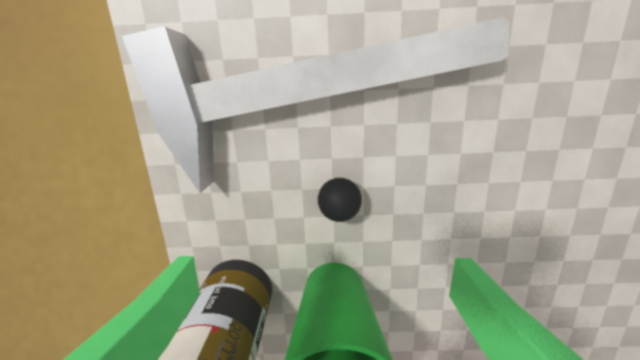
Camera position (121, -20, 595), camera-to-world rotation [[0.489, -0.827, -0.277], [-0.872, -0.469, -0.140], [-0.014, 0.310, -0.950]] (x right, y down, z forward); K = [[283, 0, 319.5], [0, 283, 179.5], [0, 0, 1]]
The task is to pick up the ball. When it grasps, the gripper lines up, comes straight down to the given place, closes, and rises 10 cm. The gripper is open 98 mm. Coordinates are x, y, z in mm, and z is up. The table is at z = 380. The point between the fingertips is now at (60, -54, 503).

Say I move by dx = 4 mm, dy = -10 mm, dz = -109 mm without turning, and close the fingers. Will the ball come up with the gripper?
Yes

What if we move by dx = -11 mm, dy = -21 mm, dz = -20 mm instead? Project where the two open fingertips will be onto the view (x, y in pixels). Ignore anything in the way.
(248, 284) and (455, 285)

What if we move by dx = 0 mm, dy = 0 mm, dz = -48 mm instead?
(234, 220) and (413, 221)

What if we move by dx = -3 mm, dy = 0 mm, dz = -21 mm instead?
(213, 252) and (427, 254)

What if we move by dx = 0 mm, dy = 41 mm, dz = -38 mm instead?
(152, 192) and (351, 193)

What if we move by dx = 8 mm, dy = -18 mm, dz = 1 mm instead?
(247, 282) and (504, 284)
